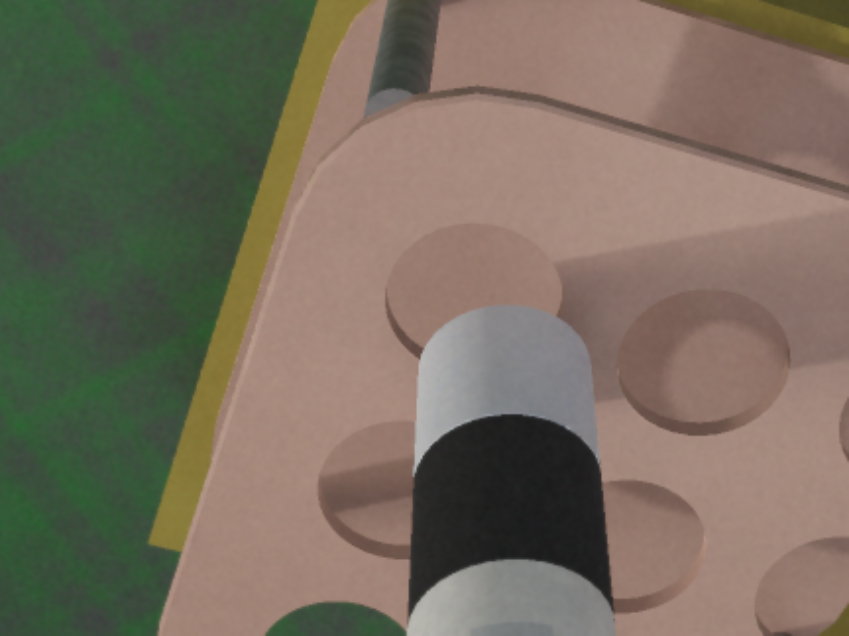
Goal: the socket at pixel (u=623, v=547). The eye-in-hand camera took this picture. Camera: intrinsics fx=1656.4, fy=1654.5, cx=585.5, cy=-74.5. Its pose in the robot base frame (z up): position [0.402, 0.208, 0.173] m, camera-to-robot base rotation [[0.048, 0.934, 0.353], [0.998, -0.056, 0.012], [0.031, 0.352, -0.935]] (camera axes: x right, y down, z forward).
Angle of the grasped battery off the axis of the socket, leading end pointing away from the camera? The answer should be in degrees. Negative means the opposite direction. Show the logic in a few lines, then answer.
If it were straight, the grasped battery would be seen about 36° from end-on
It's seen about 42° from end-on
Its back end leans 42 - 36 = 6° farther from the camera, so its leading end points closer to the camera
=> -6
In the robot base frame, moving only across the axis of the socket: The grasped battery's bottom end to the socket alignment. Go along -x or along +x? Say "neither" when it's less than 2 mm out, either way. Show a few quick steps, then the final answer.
Move right ≈ 9.7 mm, along [0.03, 1.00, 0.00]
Move farther from the camera ≈ 21.4 mm, along [1.00, -0.03, 0.00]
x: 9.7 × 0.03 + 21.4 × 1.0 = 21.7 mm
=> +x
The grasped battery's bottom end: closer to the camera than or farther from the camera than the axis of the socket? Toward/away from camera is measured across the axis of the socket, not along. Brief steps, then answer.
Leading end at (504, 369), socket at (623, 547)
Gap along the axis ≈ 2.9 mm
Pushed straight in, it lands at (505, 349)
Its miss has a component of 202.8 px closer to the camera
Scale that way ≈ 9.49 px/mm
Offset = 202.8 / 9.49 = 21.4 mm
=> Closer
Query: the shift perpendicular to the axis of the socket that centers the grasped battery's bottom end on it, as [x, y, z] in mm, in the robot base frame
[21.6, 9.1, 0.0]
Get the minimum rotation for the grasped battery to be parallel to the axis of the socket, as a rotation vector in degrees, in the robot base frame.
[1, -6, 0]
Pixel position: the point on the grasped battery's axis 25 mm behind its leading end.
(511, 617)
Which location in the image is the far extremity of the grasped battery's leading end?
(508, 434)
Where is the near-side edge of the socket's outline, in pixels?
(622, 480)
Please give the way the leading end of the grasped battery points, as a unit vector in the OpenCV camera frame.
[-0.06, -0.45, 0.89]
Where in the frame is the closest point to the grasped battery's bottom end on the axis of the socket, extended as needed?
(625, 571)
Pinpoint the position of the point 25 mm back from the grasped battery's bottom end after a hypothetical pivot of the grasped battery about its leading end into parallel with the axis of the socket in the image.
(499, 589)
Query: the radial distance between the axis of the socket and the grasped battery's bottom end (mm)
23.5 mm
